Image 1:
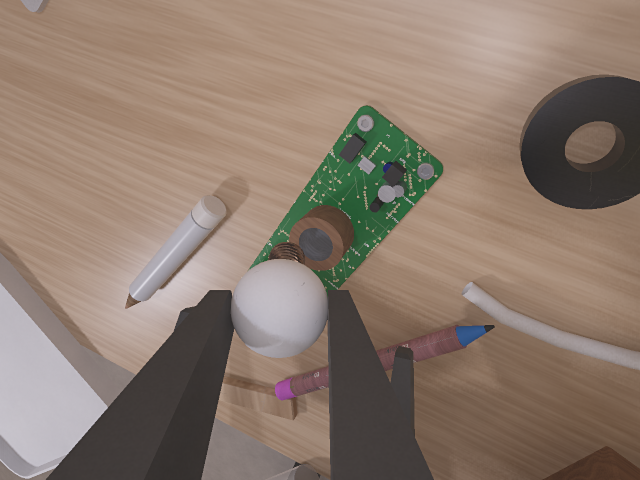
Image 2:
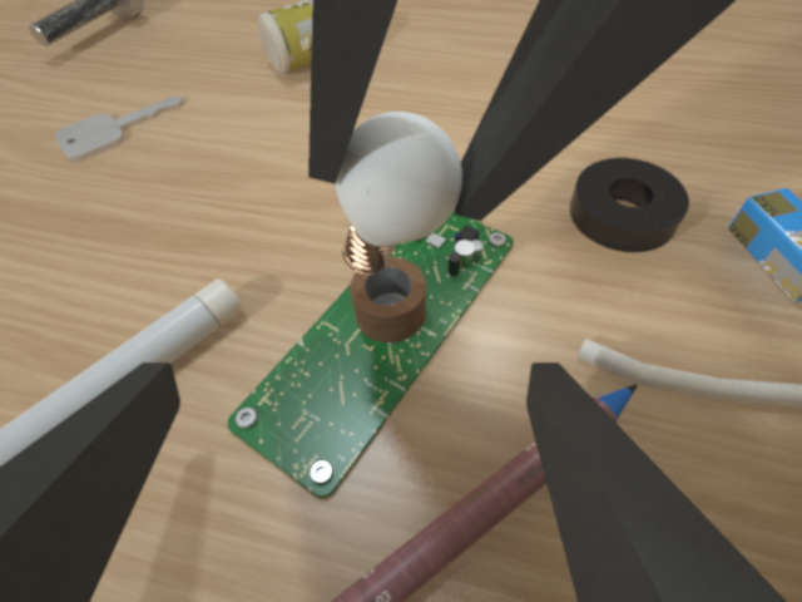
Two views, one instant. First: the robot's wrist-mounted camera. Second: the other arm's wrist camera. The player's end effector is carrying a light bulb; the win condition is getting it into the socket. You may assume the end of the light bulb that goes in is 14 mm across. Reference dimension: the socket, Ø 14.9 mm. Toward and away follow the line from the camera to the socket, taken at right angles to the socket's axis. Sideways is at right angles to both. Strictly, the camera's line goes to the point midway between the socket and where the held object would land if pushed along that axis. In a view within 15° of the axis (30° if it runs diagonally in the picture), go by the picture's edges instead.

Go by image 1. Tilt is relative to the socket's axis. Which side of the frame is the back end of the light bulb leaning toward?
Right
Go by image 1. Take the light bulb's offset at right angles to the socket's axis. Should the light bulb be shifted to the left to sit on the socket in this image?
No
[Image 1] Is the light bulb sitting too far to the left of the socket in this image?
Yes
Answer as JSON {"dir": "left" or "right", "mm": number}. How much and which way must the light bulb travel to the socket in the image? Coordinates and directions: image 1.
{"dir": "right", "mm": 4.9}
